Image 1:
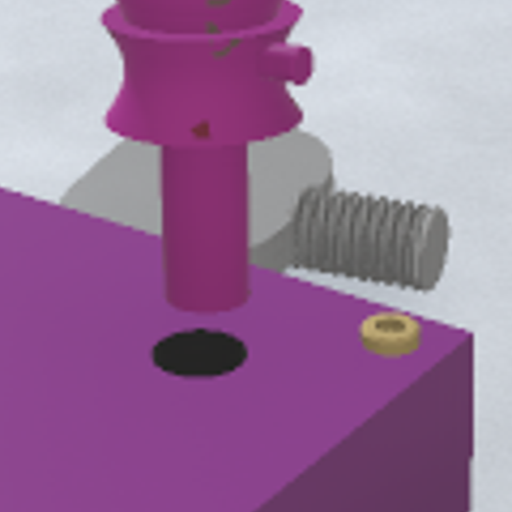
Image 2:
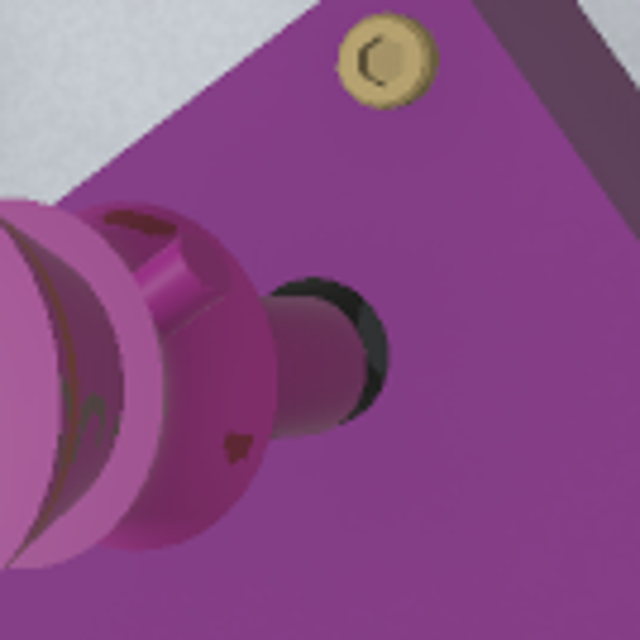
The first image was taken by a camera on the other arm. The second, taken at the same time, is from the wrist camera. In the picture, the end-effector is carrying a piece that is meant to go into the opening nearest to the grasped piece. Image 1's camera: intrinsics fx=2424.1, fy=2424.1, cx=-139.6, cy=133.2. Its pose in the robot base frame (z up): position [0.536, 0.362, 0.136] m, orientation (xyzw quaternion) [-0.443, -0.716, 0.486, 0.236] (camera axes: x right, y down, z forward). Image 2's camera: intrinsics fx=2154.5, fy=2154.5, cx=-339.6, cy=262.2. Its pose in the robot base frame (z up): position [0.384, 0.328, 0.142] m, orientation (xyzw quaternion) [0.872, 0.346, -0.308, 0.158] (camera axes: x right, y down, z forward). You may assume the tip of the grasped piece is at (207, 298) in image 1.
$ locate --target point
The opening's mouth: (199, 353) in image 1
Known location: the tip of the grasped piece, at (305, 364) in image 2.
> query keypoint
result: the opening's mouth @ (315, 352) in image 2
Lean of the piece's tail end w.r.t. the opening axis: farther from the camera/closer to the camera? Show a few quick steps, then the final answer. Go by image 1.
If it were straight, the piece would be seen about 61° from end-on
It's seen about 69° from end-on
Its tail end leans 69 - 61 = 8° farther from the camera, so its tip points closer to the camera
=> Farther
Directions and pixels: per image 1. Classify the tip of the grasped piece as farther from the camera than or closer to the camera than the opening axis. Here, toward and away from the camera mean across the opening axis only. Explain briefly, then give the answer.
Image 1: tip at (207, 298), opening at (199, 353)
Image 2: tip at (305, 364), opening at (315, 352)
Let g be the gap along the axis, d the offset away from image 1's camera, and s the offset to the right in image 1
s ≈ 0.9 mm
In image 1 it looks 5.0 mm out along the axis: 0.86 g + 0.51 d = 5.0
In image 2 it looks 0.5 mm across the axis (down is positive): -0.57 d - 0.82 s = 0.5
Solving: g = 7.1 mm, d = -2.2 mm
=> Closer
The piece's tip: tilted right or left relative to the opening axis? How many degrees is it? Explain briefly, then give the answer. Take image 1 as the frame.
Tip at (207, 298)
20 mm back along its center line: (202, 87)
If it were straight, that would be at (199, 98)
The difference has a component of 3.2 px right
At about 11.44 px/mm, that's 3.2 / 11.44 = 0.3 mm
Its tail end leans asin(0.3 / 20) = 1° that way, so its tip points left
=> Left, 1°
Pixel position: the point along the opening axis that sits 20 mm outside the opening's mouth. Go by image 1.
(191, 160)
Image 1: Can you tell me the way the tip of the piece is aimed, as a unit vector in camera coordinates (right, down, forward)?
[0.06, 0.95, 0.29]
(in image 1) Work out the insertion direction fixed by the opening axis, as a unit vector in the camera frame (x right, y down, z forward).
[0.09, 0.90, 0.42]
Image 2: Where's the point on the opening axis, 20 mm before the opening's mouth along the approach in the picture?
(156, 388)
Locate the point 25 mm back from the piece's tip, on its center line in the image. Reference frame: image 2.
(28, 381)
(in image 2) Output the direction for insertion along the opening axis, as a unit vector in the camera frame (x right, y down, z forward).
[0.65, -0.06, 0.76]
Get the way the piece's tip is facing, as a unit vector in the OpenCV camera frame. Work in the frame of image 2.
[0.74, 0.00, 0.68]
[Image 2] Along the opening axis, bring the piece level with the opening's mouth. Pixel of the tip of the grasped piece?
(356, 353)
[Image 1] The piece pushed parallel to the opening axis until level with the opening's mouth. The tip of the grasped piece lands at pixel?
(209, 365)
